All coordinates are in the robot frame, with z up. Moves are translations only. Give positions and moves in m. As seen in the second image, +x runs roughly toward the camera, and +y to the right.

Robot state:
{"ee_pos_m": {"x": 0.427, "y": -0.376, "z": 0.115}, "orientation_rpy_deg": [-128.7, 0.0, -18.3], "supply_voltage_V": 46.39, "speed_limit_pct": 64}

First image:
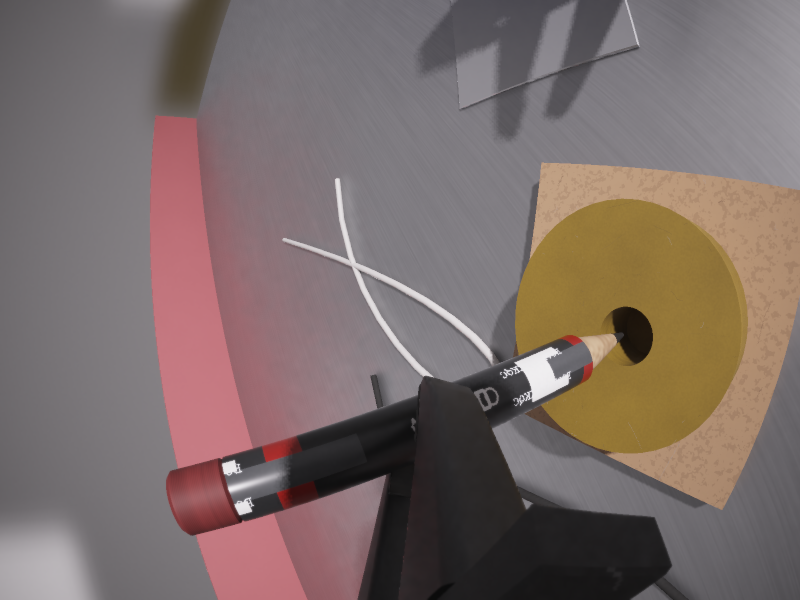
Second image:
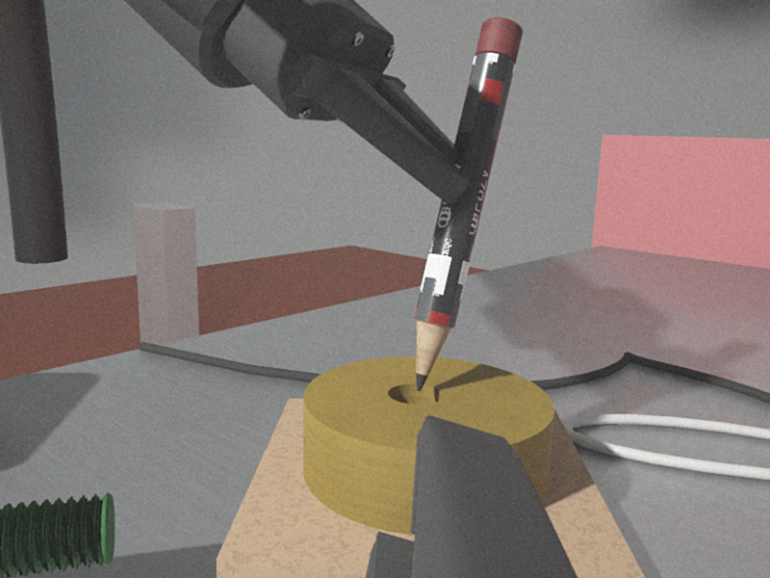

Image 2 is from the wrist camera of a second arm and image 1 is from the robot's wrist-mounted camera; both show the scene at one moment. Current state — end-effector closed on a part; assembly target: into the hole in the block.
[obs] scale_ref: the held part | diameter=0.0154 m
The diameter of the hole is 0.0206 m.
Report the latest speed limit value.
64%

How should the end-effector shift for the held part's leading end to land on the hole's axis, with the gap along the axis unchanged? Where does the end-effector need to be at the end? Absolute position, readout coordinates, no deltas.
{"x": 0.426, "y": -0.377, "z": 0.115}
